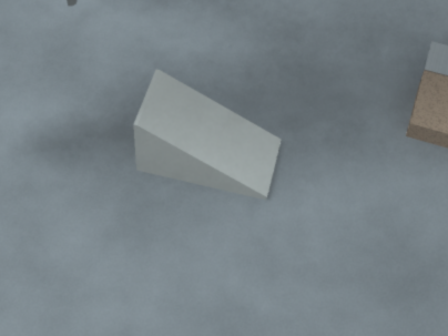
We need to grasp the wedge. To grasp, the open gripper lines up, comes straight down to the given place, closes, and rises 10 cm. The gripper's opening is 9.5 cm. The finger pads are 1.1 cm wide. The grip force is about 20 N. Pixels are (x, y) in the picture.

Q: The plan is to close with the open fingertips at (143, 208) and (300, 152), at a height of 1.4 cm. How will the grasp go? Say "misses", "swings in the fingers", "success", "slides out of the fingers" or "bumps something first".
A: slides out of the fingers
